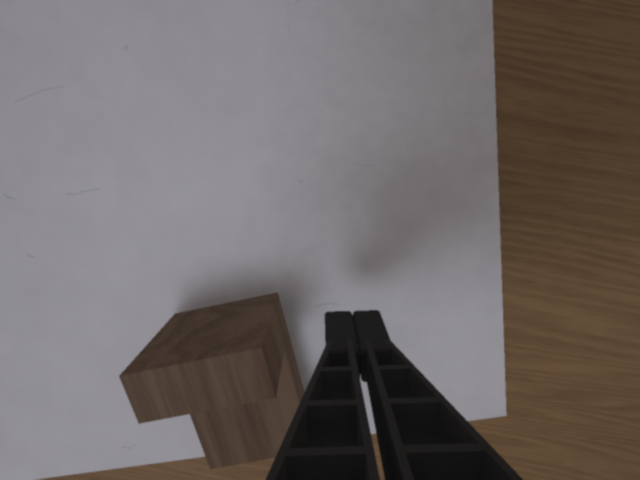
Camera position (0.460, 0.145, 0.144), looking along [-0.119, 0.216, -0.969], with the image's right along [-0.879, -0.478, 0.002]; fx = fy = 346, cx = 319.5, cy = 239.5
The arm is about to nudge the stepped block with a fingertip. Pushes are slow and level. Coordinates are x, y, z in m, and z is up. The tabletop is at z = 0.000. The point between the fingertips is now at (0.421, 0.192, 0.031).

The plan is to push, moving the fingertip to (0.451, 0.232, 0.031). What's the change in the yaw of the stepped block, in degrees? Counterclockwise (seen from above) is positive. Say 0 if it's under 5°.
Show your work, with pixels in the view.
The push goes from (352, 323) to (229, 373).
In the view, it goes mostly left.
The center of mass is at (234, 376). Projected to the push's height, it's at (224, 402).
The push's line passes above the center of mass.
Pushing left, above the center of mass, turns it counterclockwise.
Answer: 23

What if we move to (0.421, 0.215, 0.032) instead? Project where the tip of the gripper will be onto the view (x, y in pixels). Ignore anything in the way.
(322, 373)

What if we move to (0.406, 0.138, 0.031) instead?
(472, 212)
